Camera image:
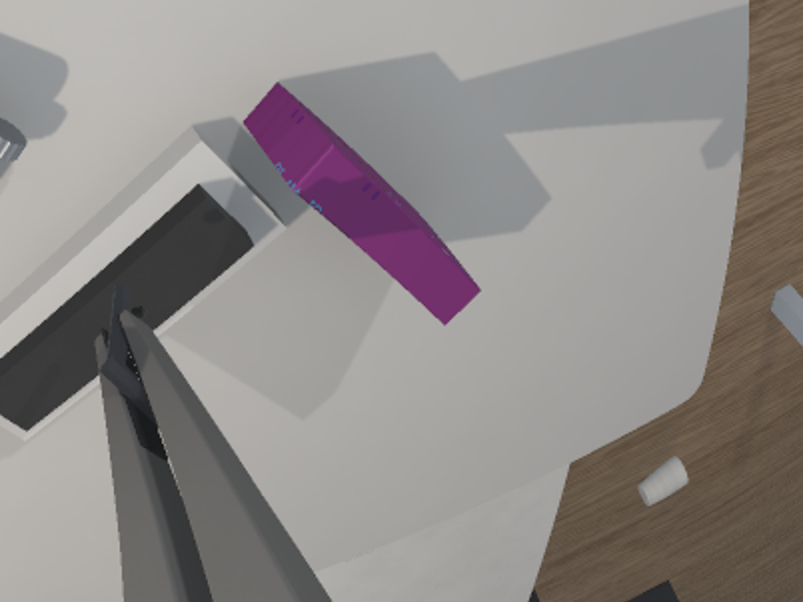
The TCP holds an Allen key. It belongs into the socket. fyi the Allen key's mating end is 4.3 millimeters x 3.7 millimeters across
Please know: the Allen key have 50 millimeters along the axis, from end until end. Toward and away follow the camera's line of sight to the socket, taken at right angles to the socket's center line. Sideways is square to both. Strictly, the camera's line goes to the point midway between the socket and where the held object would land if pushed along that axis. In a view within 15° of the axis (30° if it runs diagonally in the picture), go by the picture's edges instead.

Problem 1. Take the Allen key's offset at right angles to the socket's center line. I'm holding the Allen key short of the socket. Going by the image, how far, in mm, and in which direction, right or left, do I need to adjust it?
3 mm, right
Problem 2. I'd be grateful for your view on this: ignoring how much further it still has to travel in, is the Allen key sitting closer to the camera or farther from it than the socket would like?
closer
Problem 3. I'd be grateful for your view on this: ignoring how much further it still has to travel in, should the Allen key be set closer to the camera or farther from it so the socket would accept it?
farther
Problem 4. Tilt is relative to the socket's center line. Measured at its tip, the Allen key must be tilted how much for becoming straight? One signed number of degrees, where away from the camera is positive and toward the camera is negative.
-20°
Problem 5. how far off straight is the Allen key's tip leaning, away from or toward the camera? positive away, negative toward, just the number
+20°
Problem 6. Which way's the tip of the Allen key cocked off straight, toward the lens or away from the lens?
Away
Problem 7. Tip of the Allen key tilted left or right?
Right
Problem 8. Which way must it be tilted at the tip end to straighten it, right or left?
left
